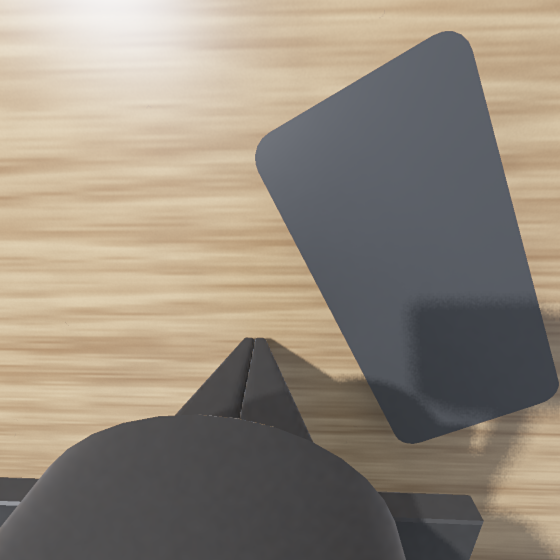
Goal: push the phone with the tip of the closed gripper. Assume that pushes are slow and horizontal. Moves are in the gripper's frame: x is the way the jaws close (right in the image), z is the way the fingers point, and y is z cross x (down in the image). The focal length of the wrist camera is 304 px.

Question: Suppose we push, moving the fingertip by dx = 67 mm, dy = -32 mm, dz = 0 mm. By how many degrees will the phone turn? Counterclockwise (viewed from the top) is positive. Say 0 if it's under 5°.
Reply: 0
